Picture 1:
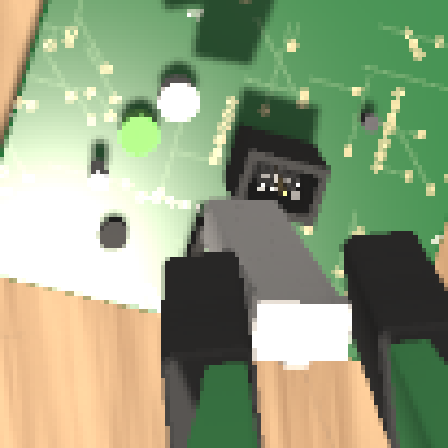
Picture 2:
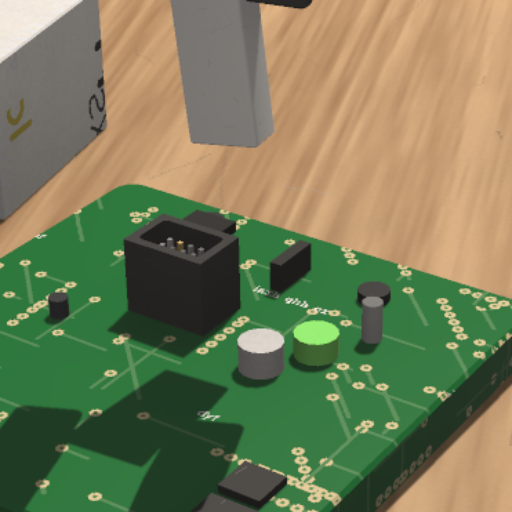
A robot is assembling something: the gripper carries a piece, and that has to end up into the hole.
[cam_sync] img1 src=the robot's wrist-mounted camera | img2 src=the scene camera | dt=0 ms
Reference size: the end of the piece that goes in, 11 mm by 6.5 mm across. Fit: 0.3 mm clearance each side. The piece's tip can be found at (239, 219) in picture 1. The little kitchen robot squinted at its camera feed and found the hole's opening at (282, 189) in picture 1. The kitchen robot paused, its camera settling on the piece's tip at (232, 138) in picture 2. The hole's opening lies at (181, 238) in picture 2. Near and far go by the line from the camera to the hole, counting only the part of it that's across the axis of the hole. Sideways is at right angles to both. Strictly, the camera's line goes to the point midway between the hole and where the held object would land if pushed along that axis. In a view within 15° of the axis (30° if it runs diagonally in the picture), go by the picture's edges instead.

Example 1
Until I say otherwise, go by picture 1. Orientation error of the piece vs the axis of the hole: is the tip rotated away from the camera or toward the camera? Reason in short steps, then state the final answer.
Tip at (239, 219)
20 mm back along its center line: (279, 290)
If it were straight, that would be at (261, 286)
The difference has a component of 11.9 px away from the camera
At about 7.49 px/mm, that's 11.9 / 7.49 = 1.6 mm
Its tail end leans asin(1.6 / 20) = 5° that way, so its tip points toward the camera
Answer: Toward
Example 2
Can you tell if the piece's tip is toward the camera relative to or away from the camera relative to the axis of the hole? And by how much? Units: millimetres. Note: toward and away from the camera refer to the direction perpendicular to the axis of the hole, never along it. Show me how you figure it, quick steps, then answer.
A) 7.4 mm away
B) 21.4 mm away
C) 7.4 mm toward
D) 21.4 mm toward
Picture 1: tip at (239, 219), hole at (282, 189)
Picture 2: tip at (232, 138), hole at (181, 238)
Let g be the gap along the axis, d the offset away from picture 1's camera, and s the offset to the right in picture 1
s ≈ -8.0 mm
In picture 1 it looks 1.1 mm out along the axis: 0.41 g + 0.91 d + 0.05 s = 1.1
In picture 2 it looks 14.2 mm out along the axis: 0.88 g + 0.48 d - 0.01 s = 14.2
Solving: g = 20.1 mm, d = -7.4 mm
Answer: C
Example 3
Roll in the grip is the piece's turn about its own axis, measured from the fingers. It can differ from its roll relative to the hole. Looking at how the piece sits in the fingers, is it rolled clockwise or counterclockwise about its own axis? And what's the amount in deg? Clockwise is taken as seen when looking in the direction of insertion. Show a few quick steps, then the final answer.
Across its tip, its midline runs from (203, 218) to (274, 220)
Square in the fingers, that would run from (203, 227) to (274, 212)
So it's rolled about 14° clockwise
Answer: Clockwise, 14°
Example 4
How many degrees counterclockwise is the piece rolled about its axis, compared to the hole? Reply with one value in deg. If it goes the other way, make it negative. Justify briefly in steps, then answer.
Across its tip, its midline runs from (203, 218) to (274, 220)
Matched to the hole, that would run from (205, 213) to (273, 226)
So it's rolled about 9° counterclockwise
Answer: 9
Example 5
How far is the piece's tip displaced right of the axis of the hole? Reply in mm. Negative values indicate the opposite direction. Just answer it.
-8.0
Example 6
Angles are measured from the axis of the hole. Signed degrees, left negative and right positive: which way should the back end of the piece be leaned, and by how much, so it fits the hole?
-5°
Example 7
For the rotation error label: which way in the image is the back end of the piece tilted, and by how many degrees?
Right, 5°
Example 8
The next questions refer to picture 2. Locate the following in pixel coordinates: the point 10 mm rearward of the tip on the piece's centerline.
(224, 72)
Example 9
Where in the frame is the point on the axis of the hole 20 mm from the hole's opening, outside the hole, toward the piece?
(175, 120)
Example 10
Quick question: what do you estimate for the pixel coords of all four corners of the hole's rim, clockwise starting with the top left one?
(137, 237), (164, 219), (225, 238), (198, 257)
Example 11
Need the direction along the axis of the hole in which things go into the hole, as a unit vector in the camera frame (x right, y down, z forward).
[-0.01, 0.85, 0.52]
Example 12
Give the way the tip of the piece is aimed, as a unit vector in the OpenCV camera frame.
[0.10, 0.88, 0.46]
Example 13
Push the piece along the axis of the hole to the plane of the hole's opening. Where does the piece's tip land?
(235, 259)
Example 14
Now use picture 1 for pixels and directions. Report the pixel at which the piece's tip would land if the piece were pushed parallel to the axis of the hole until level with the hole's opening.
(222, 168)
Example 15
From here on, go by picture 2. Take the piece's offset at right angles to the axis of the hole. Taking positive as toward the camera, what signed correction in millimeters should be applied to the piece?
-7.3 mm
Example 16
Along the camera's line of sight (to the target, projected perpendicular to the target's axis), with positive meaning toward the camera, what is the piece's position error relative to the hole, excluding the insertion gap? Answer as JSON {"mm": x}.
{"mm": 7.3}
